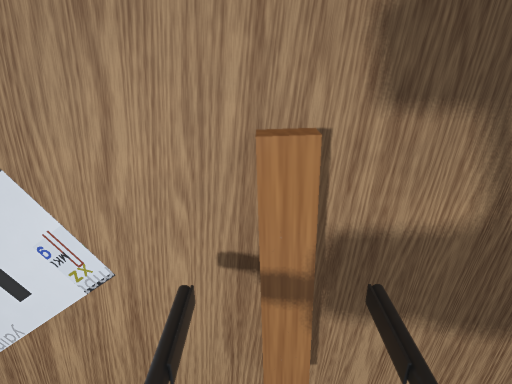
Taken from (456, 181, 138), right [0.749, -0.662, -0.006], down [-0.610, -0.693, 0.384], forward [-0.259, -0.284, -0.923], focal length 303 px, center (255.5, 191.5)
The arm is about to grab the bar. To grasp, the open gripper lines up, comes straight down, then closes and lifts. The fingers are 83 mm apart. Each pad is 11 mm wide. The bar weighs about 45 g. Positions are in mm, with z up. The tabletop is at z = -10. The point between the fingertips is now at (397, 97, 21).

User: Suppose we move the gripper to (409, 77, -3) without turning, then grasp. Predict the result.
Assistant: It's held firmly, and lifts cleanly.
